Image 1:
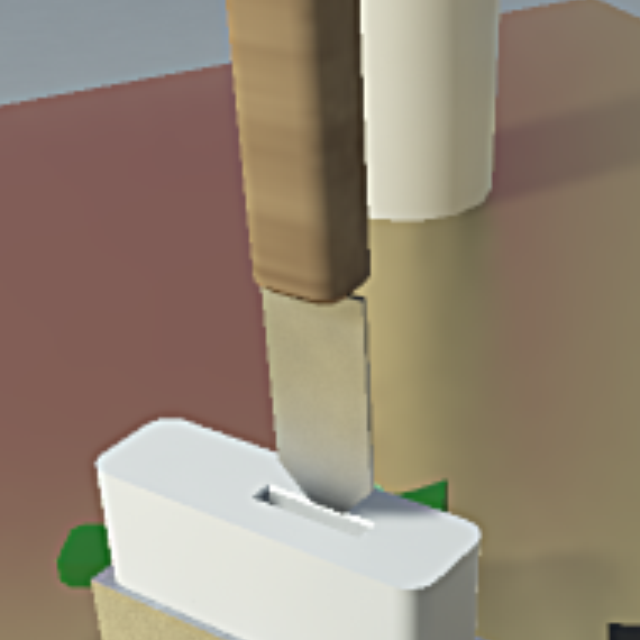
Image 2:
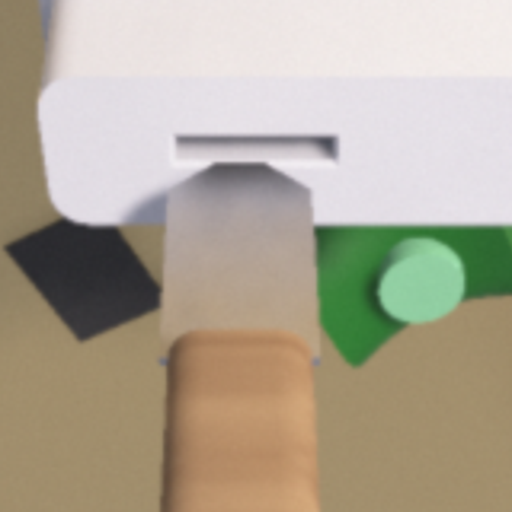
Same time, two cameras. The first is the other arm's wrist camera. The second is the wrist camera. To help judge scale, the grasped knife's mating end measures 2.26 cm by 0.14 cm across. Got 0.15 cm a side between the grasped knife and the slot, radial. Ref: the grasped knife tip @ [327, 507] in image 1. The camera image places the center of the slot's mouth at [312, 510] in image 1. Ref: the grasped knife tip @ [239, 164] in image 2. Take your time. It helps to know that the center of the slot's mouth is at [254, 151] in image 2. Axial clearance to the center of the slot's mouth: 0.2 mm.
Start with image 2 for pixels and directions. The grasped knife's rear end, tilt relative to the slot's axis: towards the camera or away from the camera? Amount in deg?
towards, 2.2°

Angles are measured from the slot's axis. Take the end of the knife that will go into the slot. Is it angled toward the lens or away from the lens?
Away from the lens

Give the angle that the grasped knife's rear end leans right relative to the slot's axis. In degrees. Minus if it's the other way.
0.0

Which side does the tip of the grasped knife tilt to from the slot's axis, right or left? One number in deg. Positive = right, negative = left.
0.0

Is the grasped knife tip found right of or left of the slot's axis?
left

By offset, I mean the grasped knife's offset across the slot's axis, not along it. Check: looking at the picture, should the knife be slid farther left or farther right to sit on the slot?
Farther right

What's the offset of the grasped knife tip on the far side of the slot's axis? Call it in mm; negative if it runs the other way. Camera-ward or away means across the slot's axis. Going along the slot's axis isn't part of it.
2.2

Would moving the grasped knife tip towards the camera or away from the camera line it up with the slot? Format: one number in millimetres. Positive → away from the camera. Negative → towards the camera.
-2.2
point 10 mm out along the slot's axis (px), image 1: [310, 467]
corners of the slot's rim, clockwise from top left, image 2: [173, 138], [335, 138], [333, 163], [174, 163]
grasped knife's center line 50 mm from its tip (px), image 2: [239, 372]
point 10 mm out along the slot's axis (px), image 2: [254, 190]
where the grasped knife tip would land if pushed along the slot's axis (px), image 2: [239, 163]
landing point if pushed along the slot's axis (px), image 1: [328, 508]

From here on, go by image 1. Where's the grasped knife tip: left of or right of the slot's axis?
right

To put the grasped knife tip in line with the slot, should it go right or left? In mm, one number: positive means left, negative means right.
3.2
